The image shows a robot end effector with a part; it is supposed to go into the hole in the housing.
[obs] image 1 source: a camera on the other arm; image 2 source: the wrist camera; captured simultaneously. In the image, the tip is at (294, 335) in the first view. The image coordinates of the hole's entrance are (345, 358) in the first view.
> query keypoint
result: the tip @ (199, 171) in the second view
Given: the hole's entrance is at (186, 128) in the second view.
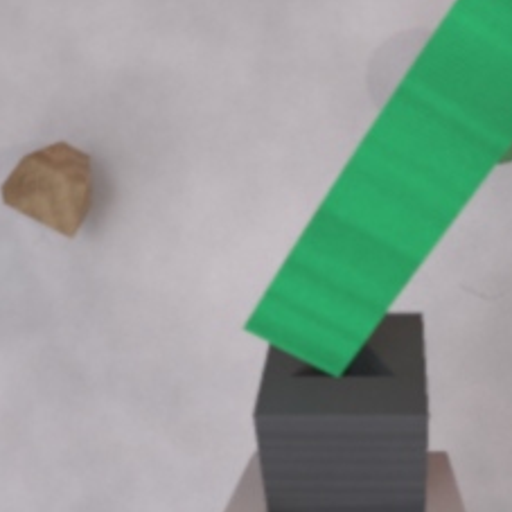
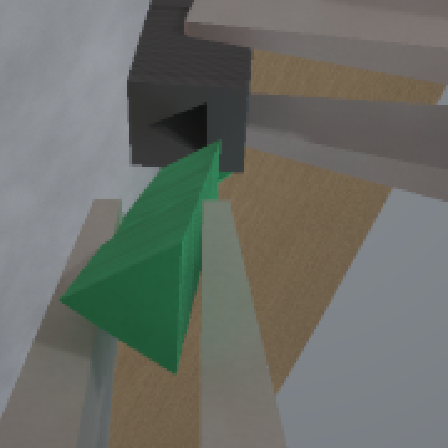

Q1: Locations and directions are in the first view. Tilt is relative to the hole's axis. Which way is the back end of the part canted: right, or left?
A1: It's canted right.
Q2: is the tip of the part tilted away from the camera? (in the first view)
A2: yes
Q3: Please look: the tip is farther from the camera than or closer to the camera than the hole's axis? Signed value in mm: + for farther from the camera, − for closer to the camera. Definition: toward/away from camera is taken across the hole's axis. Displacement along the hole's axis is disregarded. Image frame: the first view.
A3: -2
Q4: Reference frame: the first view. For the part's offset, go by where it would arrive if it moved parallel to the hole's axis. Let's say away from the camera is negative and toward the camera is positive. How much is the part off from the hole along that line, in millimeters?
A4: +2 mm
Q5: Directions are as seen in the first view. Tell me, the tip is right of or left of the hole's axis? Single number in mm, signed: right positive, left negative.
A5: -6
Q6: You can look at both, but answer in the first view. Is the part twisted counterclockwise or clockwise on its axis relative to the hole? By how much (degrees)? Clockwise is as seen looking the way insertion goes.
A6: 0 degrees
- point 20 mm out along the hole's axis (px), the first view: (339, 214)
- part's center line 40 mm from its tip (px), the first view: (488, 54)
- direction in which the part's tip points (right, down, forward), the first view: [-0.53, 0.70, 0.47]
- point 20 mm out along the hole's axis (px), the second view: (174, 198)
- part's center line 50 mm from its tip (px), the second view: (175, 225)
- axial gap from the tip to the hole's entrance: 6 mm
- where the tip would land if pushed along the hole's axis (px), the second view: (201, 153)
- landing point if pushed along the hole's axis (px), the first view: (297, 372)
